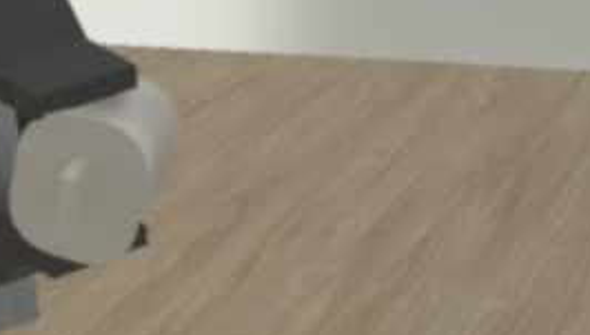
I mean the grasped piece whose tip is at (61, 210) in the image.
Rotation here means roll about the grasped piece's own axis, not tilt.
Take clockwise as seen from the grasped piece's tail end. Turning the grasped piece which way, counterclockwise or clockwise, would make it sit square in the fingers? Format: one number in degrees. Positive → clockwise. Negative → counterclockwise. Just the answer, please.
15.5

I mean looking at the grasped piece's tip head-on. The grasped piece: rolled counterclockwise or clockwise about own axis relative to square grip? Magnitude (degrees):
15.5° clockwise
